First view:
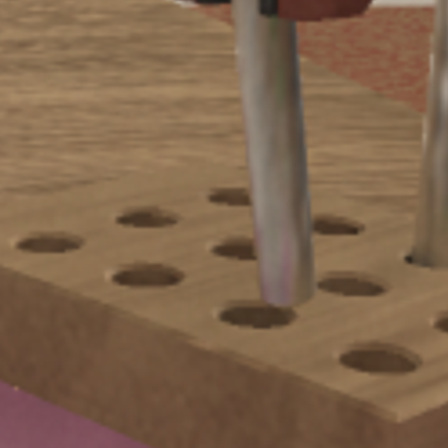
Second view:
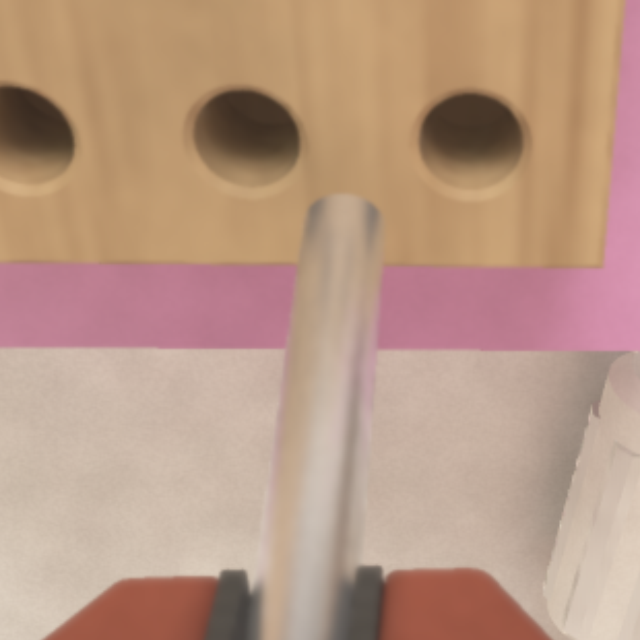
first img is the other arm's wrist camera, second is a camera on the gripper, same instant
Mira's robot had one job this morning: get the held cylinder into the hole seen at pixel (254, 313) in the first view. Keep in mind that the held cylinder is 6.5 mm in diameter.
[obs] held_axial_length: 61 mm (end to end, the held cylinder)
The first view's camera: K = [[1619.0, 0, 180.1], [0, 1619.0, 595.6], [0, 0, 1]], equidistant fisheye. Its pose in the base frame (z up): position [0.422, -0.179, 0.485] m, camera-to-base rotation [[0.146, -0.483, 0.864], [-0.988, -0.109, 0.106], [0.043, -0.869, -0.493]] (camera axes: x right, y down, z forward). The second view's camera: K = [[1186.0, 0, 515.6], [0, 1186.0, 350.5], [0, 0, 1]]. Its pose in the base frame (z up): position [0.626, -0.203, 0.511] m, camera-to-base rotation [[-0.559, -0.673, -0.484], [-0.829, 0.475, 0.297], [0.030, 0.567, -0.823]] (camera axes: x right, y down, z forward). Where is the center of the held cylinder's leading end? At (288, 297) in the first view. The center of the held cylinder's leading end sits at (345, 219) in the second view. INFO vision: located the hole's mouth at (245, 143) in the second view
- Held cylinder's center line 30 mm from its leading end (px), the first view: (266, 46)
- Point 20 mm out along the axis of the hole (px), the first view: (265, 149)
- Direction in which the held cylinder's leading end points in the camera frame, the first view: [0.11, 0.77, 0.63]
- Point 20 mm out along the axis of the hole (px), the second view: (199, 268)
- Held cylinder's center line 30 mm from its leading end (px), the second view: (313, 532)
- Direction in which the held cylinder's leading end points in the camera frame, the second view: [-0.03, -0.74, 0.68]
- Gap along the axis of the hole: 5.2 mm
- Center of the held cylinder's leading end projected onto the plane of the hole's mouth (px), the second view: (350, 189)
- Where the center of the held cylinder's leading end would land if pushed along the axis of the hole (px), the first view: (285, 340)

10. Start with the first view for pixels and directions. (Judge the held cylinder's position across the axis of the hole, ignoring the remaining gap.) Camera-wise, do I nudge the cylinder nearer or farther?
farther

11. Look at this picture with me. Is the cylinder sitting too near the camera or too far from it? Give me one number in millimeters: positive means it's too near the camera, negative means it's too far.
+8.5 mm

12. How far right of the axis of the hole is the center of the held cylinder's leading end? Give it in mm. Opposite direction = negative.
+3.8

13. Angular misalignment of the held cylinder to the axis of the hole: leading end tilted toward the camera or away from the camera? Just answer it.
Away

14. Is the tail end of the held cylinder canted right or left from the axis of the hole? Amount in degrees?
Left, 7.9°

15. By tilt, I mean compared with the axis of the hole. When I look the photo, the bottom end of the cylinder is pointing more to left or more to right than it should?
right

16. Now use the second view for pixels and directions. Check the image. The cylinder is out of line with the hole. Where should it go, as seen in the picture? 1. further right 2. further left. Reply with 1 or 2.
2

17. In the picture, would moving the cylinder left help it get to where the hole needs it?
Yes
